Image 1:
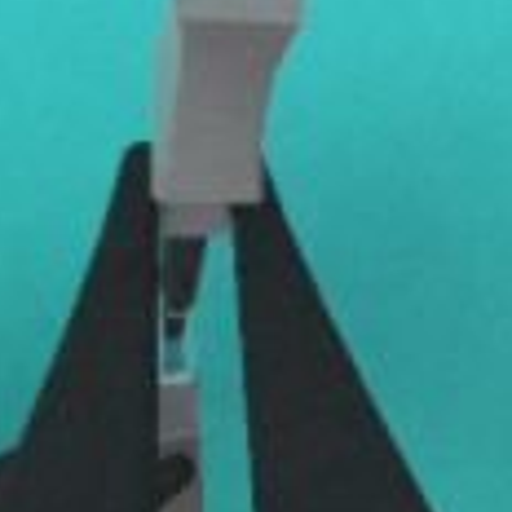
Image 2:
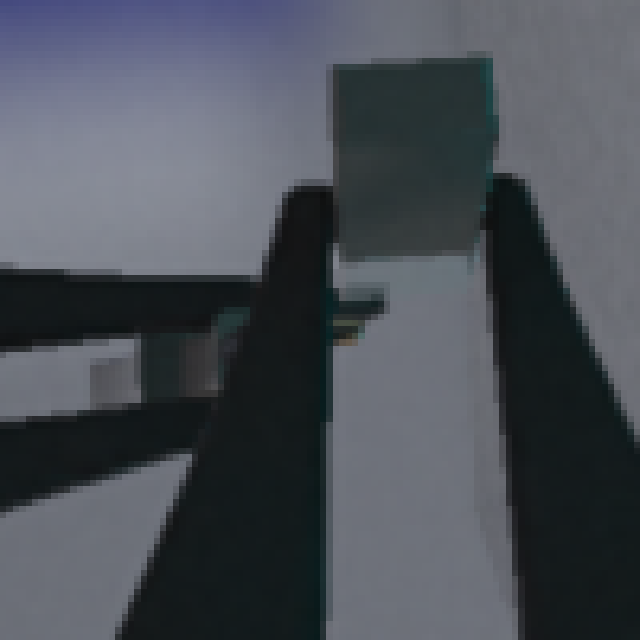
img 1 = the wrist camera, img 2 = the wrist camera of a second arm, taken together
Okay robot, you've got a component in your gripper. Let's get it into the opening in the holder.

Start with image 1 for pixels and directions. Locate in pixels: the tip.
[172, 314]

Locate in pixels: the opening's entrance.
[173, 348]

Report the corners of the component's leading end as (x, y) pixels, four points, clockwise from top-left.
[162, 289], [181, 289], [182, 340], [162, 340]

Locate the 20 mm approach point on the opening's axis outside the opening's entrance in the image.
[167, 234]

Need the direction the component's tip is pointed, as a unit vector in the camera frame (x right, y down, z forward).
[-0.20, 0.62, 0.76]

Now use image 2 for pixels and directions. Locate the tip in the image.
[350, 298]

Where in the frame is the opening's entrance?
[402, 262]

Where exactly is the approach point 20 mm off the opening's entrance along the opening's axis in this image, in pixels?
[398, 323]

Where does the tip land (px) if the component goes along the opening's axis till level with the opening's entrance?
[349, 264]

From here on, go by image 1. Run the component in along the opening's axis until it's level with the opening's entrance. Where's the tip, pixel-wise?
[175, 373]

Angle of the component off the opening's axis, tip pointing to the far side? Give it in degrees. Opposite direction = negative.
17

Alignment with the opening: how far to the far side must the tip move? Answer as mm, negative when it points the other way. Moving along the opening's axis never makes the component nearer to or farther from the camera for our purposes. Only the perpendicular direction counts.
4.2

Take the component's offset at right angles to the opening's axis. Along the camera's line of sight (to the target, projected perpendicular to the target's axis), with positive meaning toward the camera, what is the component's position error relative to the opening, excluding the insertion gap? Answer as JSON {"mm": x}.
{"mm": 4.2}

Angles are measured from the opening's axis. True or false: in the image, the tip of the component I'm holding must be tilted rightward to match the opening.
True

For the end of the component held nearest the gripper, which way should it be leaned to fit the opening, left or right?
left

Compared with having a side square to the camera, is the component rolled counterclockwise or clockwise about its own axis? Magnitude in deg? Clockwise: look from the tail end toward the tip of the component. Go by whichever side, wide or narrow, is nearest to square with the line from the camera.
9° counterclockwise

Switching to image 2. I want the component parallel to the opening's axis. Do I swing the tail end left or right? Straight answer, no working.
Right

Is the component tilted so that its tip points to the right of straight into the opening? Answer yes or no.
yes
